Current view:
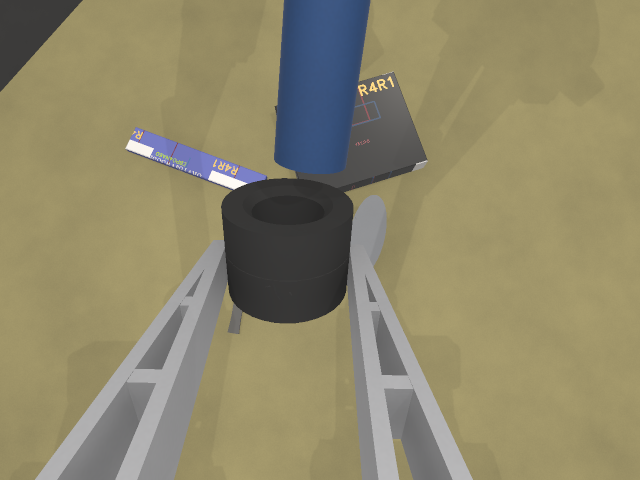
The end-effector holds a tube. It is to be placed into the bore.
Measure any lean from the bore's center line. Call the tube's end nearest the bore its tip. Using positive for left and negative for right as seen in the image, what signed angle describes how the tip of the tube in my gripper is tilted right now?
4°
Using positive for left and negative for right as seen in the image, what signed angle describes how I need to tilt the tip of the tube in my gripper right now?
-4°
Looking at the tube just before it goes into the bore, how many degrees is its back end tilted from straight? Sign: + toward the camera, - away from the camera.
-3°
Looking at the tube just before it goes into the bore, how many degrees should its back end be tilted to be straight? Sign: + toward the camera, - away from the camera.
+3°
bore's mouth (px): (288, 203)
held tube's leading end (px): (310, 161)
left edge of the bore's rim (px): (251, 202)
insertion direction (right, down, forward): [-0.04, 0.85, 0.52]
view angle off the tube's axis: 73°
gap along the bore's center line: 10.1 mm
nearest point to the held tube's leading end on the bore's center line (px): (288, 162)
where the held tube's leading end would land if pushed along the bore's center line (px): (309, 201)
